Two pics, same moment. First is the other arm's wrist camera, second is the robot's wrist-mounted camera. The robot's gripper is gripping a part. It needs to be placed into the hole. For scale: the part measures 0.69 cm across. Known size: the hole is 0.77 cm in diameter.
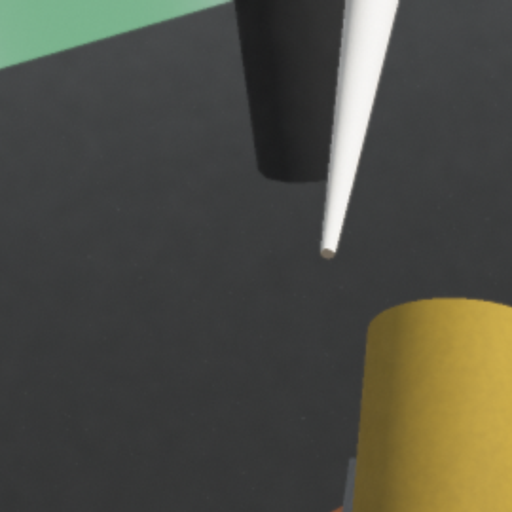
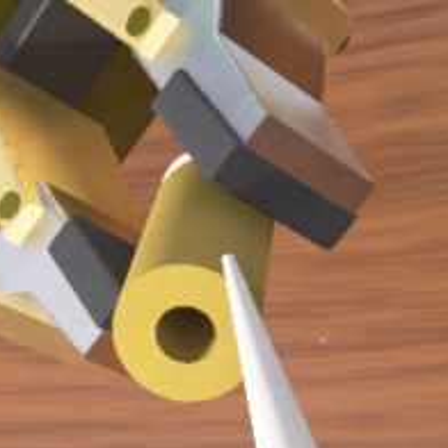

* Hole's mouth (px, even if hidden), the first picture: [459, 338]
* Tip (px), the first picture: [327, 253]
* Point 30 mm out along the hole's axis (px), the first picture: [476, 74]
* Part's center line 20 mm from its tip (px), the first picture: [351, 116]
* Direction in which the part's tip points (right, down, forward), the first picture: [-0.11, 0.85, -0.51]
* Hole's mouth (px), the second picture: [185, 334]
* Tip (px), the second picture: [228, 259]
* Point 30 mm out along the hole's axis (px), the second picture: [160, 438]
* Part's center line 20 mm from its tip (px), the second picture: [257, 353]
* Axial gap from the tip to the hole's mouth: 7.1 mm
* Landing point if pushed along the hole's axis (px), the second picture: [232, 239]
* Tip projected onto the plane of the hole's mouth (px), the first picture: [321, 319]
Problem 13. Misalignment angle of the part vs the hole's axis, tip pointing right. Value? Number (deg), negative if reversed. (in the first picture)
-2
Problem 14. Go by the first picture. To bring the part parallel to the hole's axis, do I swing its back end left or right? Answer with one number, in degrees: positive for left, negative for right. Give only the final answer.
2
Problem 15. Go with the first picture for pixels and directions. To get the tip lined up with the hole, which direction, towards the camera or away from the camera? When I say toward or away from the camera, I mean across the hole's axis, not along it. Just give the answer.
Away
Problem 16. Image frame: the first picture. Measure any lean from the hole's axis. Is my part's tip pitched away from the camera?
No.
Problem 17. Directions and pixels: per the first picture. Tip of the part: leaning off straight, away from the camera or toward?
Toward
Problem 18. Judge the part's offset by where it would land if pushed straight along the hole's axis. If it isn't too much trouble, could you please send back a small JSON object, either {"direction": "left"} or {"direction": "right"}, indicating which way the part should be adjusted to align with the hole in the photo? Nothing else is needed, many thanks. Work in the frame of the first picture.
{"direction": "right"}
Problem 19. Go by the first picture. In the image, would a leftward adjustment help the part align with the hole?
No
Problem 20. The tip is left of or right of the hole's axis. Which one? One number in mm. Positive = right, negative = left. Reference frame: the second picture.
3.0
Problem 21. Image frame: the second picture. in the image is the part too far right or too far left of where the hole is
too far right
